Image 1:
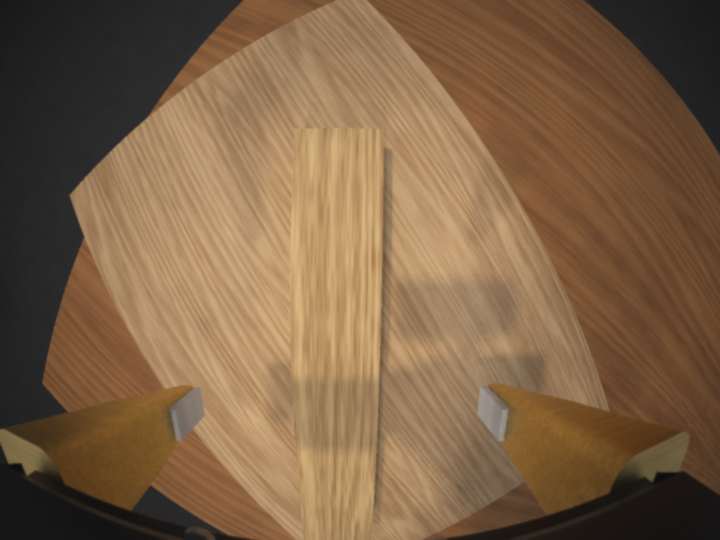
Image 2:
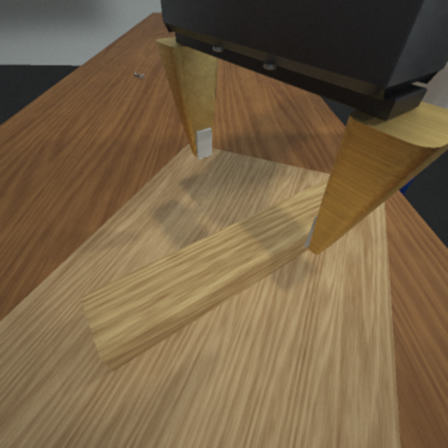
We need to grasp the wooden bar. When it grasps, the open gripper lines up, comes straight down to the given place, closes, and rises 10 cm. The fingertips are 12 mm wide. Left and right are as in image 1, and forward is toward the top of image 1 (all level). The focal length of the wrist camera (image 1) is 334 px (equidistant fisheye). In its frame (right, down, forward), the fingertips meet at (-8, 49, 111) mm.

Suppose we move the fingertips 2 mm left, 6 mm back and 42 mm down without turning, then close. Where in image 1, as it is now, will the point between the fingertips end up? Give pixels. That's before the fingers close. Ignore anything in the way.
(337, 380)

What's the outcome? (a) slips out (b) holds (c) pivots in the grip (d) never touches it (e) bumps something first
d

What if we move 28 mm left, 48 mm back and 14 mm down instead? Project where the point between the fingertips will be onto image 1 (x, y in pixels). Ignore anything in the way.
(280, 483)

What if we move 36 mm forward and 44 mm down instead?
(341, 293)

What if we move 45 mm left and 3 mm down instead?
(220, 398)
